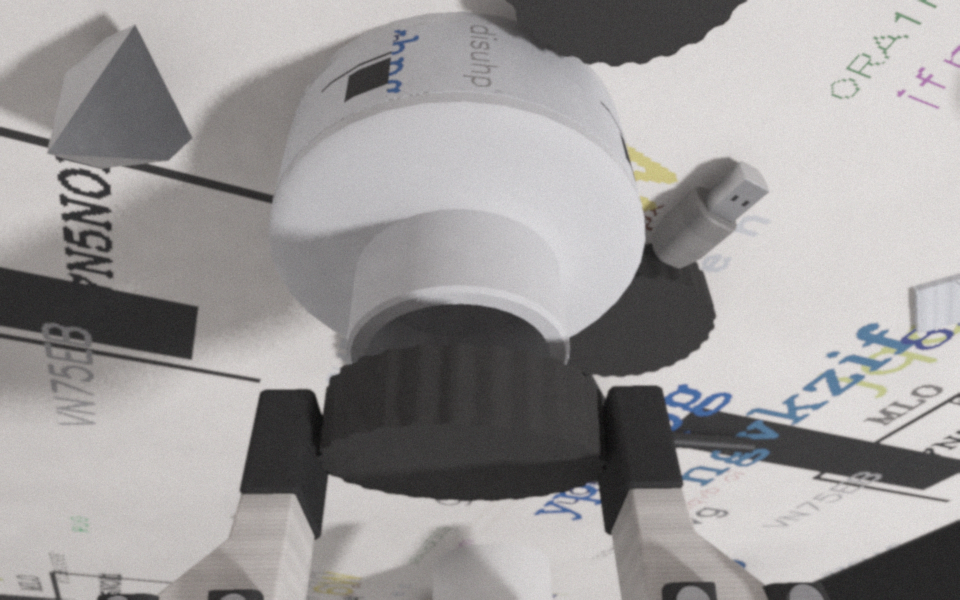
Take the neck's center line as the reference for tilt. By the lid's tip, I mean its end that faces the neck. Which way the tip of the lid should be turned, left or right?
It should be turned to the left.
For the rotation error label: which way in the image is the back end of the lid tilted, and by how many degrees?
Left, 2.2°
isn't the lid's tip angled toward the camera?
yes
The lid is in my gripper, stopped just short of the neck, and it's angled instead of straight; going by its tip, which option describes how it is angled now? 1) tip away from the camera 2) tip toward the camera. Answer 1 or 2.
2
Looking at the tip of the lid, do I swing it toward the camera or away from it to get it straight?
Away
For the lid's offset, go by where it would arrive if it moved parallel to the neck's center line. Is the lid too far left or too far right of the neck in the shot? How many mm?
Right, 1.0 mm
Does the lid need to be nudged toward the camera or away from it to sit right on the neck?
Away from it
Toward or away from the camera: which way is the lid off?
Toward the camera
